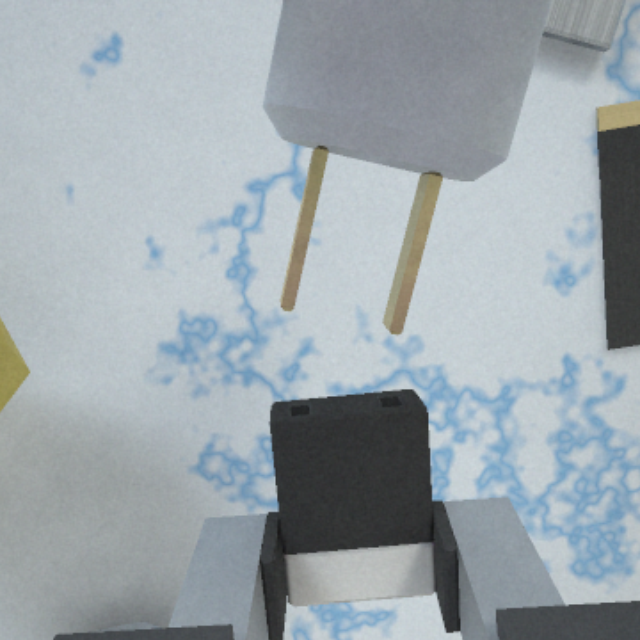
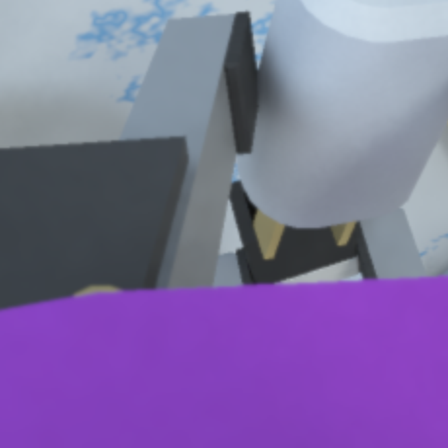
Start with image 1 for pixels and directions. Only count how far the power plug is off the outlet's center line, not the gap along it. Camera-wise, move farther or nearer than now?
Farther
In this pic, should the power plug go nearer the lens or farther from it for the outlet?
Farther
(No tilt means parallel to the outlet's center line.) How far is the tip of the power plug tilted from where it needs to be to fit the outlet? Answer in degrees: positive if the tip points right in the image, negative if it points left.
-18°
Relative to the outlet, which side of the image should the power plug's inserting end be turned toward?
Right
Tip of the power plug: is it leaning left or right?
Left.
